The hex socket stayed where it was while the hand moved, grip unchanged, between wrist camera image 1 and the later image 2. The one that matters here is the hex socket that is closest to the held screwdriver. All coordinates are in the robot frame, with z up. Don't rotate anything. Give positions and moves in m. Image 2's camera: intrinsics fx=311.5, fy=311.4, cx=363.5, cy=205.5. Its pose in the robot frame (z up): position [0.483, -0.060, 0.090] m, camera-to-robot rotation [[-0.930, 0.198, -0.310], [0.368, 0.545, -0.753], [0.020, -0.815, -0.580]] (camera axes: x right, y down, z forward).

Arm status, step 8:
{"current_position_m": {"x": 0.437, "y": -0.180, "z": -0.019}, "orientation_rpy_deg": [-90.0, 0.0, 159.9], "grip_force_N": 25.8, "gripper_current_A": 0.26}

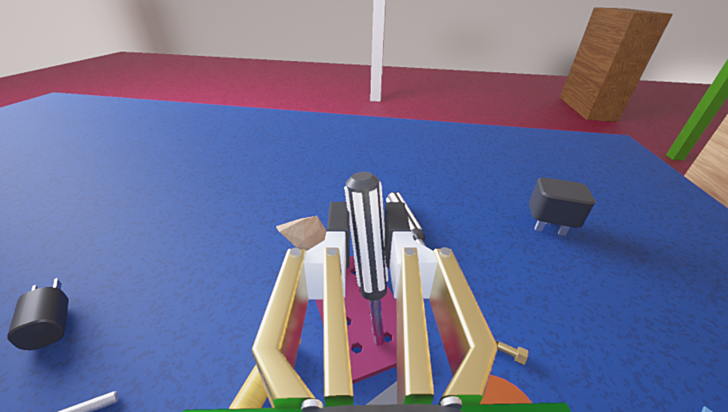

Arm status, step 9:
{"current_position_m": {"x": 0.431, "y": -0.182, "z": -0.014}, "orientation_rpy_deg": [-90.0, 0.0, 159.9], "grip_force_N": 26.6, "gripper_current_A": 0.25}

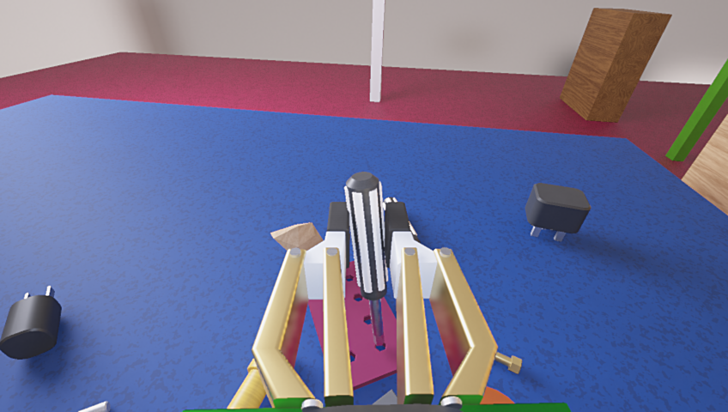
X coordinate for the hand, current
0.431 m
